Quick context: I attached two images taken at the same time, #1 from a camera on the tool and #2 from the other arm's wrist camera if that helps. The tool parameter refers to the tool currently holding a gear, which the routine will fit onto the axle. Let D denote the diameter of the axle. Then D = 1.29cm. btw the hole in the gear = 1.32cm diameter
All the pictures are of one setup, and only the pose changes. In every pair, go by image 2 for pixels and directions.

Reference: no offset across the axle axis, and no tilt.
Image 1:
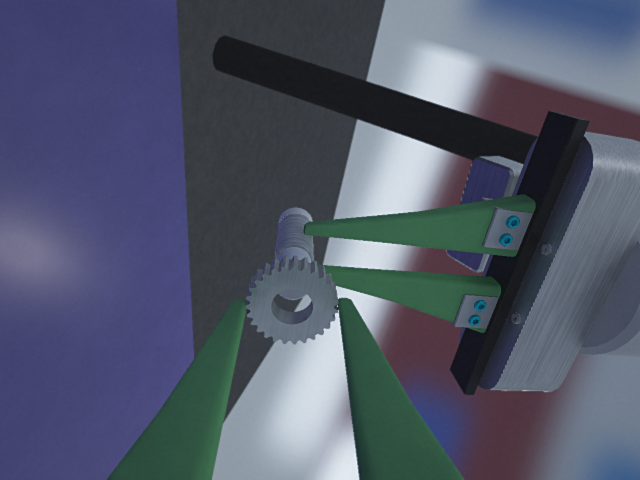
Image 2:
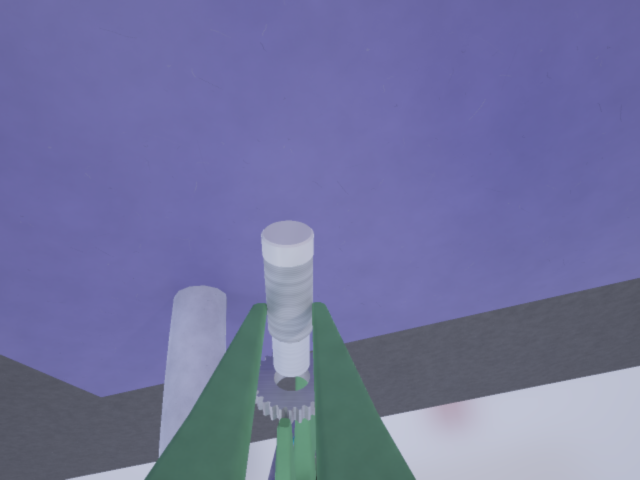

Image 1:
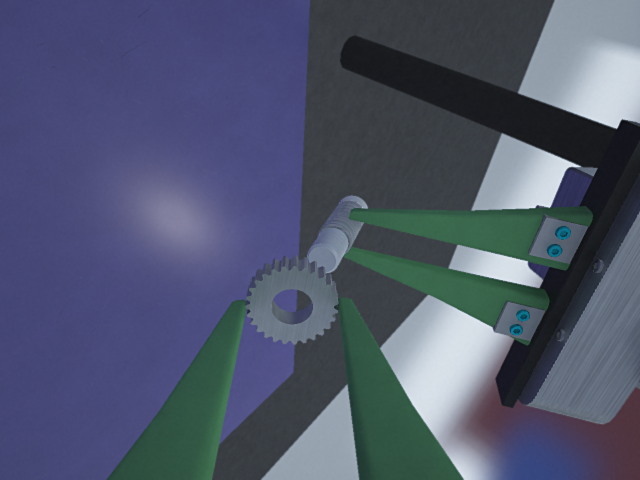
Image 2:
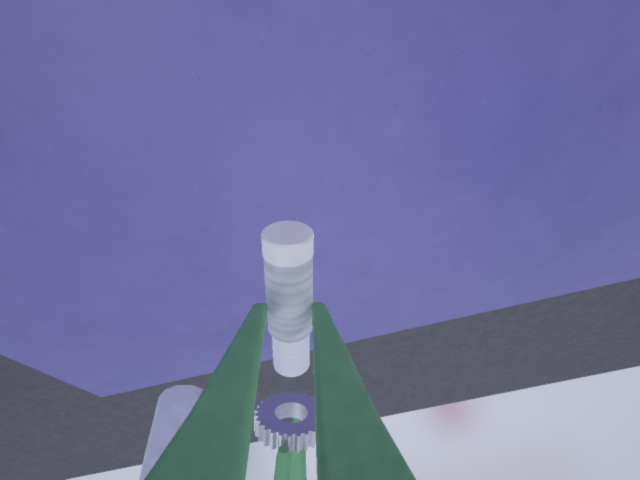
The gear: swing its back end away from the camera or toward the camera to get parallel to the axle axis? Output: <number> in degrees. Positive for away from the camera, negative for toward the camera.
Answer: 18

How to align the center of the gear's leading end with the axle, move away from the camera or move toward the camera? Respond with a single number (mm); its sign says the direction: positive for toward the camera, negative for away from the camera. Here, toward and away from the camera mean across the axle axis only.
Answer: 2

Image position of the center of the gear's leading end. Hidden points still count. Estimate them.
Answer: [291, 412]

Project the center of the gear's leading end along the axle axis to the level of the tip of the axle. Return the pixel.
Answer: [289, 360]
